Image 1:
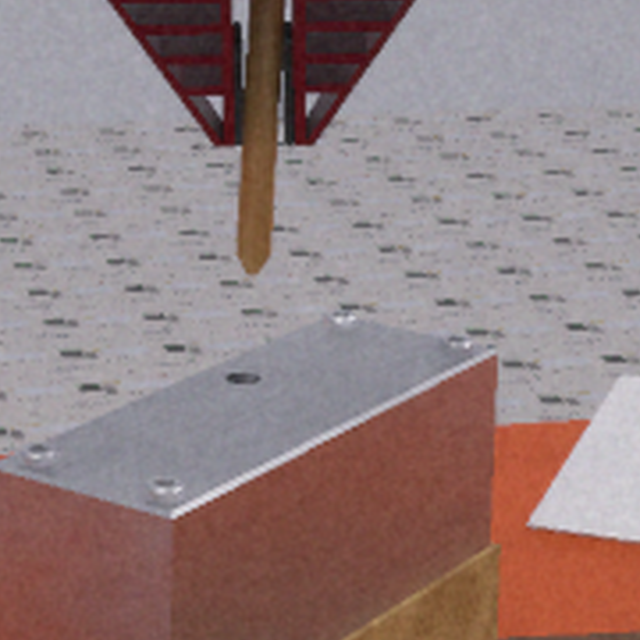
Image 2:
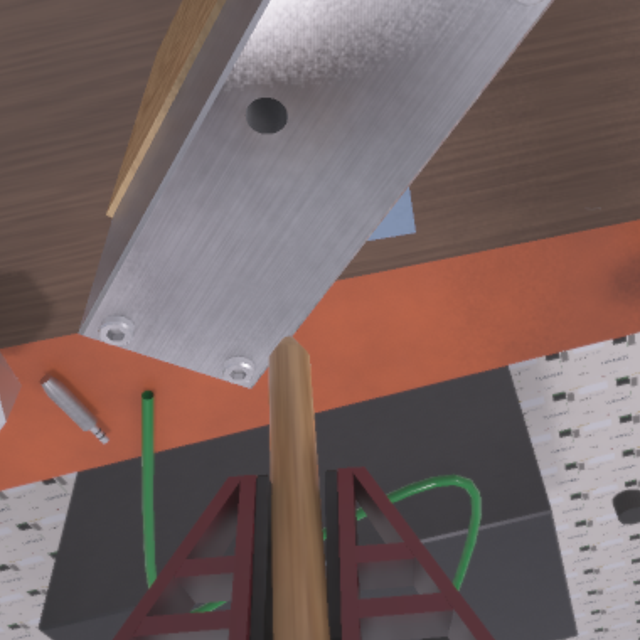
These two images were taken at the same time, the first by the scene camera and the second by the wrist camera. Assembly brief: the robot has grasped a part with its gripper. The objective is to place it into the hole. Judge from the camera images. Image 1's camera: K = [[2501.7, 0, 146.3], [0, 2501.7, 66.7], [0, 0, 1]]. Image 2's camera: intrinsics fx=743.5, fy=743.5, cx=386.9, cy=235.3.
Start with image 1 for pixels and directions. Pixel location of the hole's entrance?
[243, 378]

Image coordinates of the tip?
[252, 273]

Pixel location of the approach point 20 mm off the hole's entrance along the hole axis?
[245, 266]

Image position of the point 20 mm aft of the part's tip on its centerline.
[258, 153]

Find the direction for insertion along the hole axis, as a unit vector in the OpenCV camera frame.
[-0.01, 0.98, 0.20]

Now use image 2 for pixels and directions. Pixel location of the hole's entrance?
[266, 116]

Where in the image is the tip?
[288, 341]

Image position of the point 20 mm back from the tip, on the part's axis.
[293, 461]

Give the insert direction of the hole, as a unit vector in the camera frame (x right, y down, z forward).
[-0.10, -0.63, 0.77]

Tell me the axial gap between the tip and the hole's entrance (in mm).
25.3 mm

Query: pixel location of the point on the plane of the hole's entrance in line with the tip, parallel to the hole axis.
[288, 231]

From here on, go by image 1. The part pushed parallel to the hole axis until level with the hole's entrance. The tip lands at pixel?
[249, 422]

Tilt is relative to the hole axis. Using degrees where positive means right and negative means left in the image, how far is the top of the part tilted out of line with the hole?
2°

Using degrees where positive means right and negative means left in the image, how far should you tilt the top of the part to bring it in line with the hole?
-2°

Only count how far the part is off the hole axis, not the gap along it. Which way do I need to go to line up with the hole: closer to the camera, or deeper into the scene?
Deeper into the scene.

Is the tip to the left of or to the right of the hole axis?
right

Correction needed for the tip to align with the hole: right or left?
left

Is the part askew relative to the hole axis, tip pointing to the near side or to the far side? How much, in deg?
far side, 1°

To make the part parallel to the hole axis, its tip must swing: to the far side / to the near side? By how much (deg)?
near side, 1°

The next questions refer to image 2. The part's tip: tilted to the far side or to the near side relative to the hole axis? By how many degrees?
0°

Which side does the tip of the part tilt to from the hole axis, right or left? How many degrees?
left, 2°

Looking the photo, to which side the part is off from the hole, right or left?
Right

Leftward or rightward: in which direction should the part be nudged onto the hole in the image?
Leftward
